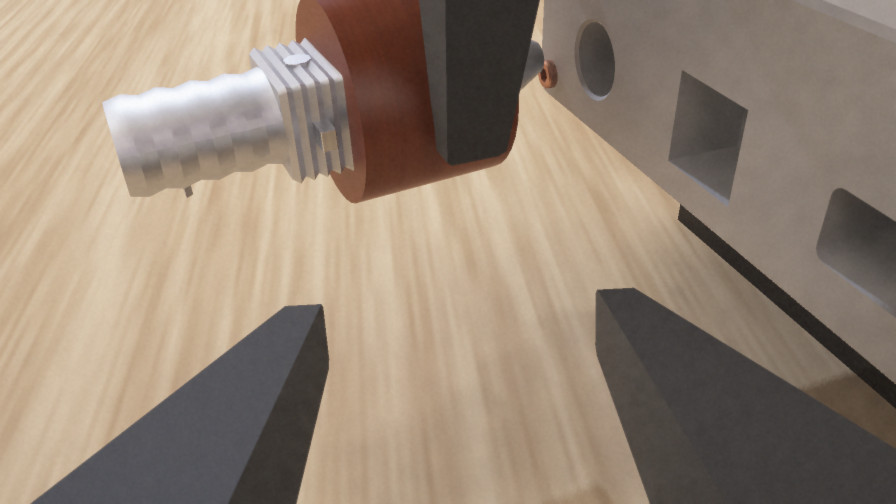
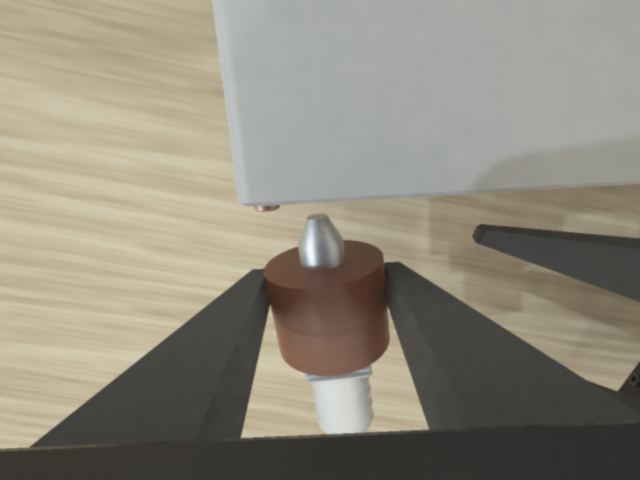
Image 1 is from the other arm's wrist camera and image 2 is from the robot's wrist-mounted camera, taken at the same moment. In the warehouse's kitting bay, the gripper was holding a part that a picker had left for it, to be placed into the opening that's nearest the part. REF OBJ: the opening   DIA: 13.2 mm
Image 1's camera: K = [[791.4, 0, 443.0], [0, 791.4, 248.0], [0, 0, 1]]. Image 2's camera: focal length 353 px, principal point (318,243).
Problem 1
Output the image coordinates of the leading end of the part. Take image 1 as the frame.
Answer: (536,56)

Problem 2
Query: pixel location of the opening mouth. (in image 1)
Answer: (593,60)

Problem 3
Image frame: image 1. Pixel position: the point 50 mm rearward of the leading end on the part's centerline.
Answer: (266,116)

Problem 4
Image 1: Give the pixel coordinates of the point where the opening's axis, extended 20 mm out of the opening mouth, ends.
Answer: (491,78)

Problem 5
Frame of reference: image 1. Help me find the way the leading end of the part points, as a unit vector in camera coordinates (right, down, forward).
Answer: [0.91, -0.27, 0.33]

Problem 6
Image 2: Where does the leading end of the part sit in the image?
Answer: (316,216)

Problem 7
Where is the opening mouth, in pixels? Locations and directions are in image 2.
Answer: (334,183)

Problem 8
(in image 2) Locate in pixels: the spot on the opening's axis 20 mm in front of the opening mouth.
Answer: (337,253)

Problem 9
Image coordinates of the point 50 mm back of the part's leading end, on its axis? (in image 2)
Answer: (338,365)

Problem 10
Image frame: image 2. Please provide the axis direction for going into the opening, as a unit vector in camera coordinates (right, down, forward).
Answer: [-0.06, -0.94, -0.32]

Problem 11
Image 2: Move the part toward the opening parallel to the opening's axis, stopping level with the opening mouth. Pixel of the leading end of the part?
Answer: (314,184)

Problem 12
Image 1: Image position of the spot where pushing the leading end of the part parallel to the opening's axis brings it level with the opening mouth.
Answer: (579,49)

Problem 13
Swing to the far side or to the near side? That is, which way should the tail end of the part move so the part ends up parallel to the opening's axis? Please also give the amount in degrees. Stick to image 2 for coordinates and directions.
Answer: Near side, 0.7 degrees

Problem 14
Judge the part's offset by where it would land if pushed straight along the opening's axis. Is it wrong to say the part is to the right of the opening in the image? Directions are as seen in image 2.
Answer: Yes

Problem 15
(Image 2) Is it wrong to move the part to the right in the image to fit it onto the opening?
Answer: No

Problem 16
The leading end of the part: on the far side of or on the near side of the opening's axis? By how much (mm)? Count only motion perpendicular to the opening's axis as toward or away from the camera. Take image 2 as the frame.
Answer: Near side, 0.3 mm

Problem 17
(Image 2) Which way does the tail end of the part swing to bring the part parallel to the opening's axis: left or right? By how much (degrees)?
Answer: Left, 4.6 degrees

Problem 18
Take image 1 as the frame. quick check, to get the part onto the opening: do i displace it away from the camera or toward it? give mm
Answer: toward the camera, 4.8 mm

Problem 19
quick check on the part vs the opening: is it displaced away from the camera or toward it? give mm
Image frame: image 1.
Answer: away from the camera, 4.8 mm
